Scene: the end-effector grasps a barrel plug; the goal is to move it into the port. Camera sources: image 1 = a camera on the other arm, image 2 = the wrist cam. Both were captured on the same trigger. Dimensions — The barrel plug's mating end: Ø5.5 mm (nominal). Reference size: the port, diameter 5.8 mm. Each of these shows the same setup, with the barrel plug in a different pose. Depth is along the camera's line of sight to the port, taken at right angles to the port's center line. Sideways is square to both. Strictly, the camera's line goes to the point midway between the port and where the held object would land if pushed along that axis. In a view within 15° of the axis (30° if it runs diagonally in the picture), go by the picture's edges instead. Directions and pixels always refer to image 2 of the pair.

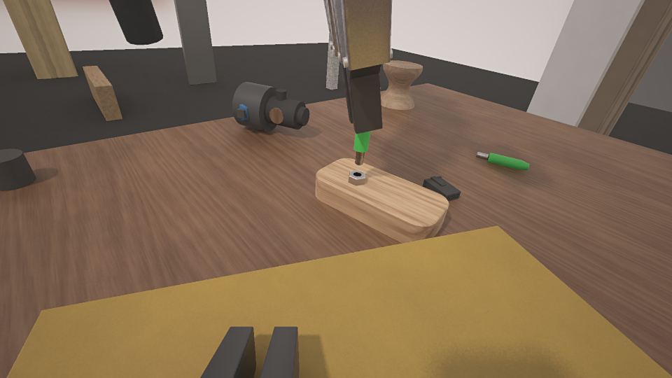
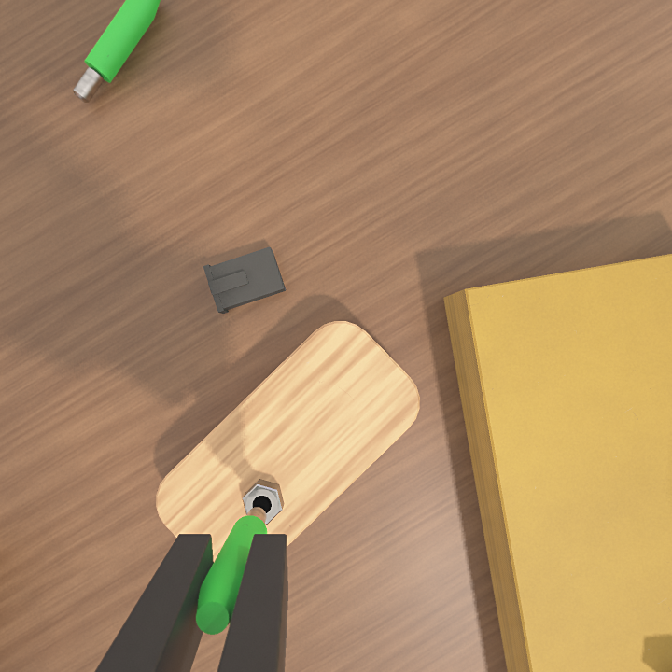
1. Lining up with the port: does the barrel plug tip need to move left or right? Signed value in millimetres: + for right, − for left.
0

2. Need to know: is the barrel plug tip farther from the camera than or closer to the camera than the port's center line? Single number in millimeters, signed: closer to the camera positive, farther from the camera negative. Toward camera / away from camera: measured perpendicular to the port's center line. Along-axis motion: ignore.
0

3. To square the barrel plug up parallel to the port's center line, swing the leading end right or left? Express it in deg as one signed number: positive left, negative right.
0

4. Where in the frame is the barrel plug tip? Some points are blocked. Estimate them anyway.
[257, 515]

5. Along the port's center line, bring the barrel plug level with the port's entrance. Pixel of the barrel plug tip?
[261, 504]

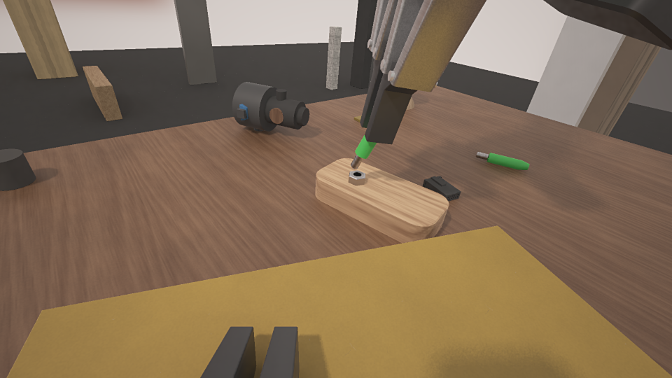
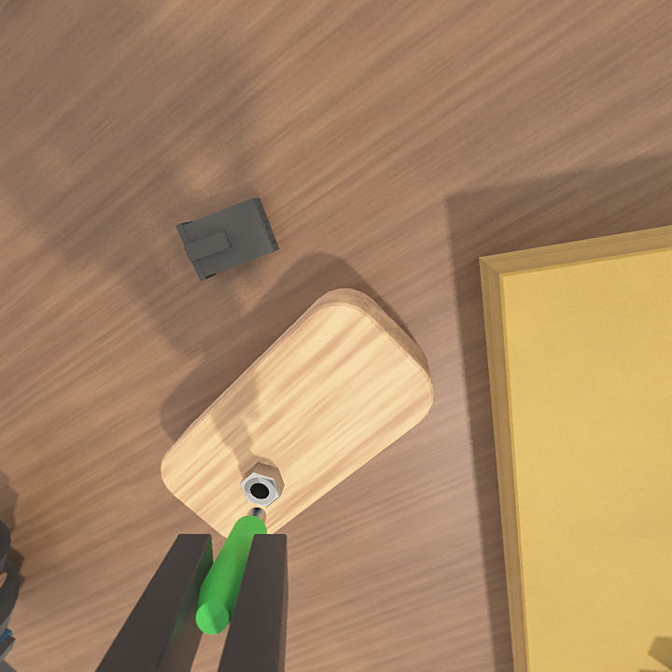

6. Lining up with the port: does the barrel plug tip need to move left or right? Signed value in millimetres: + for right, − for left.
-2

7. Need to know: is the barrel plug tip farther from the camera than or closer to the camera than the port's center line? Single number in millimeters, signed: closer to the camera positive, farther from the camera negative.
-3

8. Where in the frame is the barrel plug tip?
[257, 515]

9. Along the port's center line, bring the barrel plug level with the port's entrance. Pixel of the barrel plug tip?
[263, 500]
